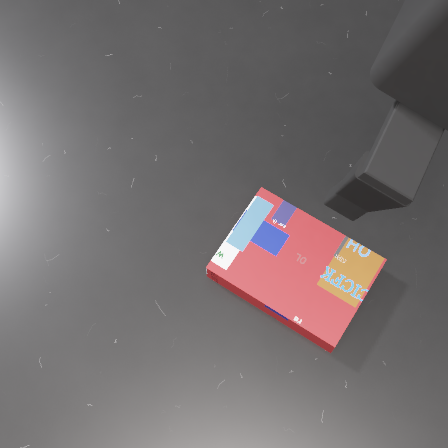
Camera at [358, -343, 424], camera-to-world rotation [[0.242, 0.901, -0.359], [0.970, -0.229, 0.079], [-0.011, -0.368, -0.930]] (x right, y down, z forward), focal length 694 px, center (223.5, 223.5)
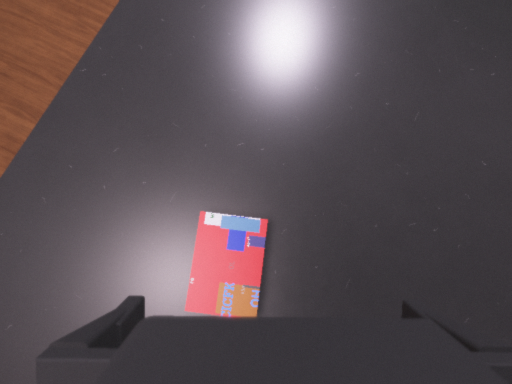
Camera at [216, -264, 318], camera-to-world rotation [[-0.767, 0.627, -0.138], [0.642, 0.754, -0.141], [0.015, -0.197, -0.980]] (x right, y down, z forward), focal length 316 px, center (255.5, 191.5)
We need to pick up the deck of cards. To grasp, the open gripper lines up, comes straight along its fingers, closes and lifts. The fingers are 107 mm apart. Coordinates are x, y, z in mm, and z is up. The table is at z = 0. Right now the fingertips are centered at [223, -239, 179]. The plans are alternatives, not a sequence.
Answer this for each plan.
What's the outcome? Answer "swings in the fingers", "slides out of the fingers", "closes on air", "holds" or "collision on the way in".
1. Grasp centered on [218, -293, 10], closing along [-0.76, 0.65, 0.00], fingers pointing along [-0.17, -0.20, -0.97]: holds
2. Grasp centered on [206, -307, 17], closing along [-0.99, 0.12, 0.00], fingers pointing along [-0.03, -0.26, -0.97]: slides out of the fingers
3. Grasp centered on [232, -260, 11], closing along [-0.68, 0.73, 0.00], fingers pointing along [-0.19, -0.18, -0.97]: holds
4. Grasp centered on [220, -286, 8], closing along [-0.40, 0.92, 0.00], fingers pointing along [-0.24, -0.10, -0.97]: holds
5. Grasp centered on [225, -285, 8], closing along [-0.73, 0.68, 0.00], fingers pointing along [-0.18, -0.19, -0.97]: holds
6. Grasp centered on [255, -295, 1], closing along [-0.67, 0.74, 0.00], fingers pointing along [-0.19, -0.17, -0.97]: collision on the way in
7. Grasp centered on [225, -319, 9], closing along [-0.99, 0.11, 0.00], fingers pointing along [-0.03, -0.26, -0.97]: slides out of the fingers
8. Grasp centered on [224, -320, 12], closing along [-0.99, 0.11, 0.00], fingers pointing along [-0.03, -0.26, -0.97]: slides out of the fingers
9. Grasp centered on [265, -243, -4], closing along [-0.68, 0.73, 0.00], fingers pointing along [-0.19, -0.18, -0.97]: collision on the way in
